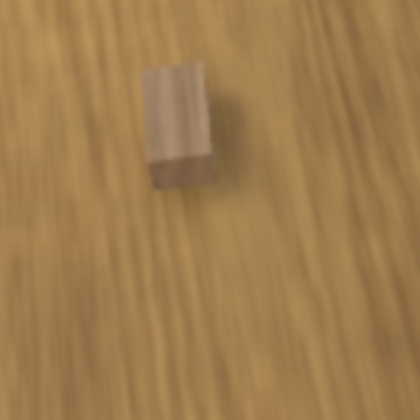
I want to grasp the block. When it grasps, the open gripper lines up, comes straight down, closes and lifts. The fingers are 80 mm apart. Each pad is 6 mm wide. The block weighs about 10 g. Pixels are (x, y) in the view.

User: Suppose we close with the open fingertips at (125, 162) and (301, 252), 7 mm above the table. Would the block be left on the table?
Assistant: Yes
